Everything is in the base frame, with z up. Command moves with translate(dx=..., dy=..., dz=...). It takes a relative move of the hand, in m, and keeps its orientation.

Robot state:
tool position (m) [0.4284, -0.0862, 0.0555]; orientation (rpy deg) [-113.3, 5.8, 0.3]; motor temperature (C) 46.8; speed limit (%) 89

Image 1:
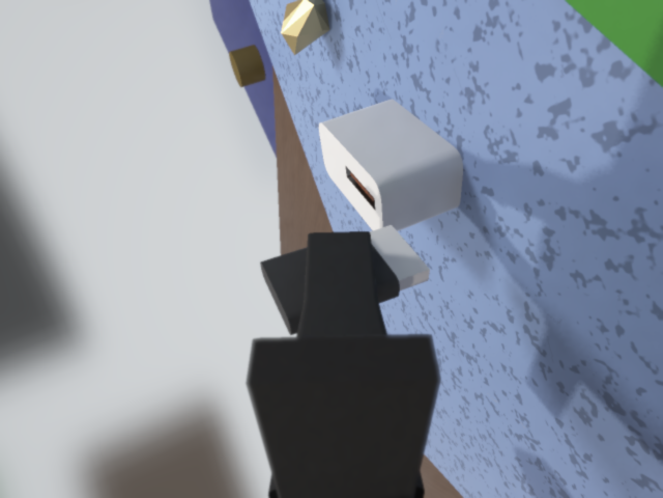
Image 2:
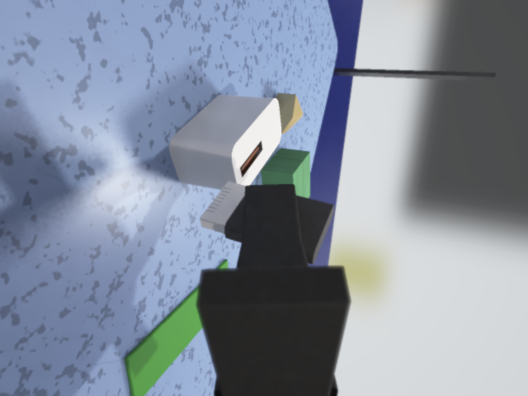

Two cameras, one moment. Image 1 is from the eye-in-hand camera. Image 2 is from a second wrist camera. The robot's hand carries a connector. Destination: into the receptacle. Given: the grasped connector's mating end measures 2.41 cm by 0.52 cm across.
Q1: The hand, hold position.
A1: translate(dx=0.0000, dy=0.0000, dz=0.0000)
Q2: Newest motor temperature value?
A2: 46.8 C
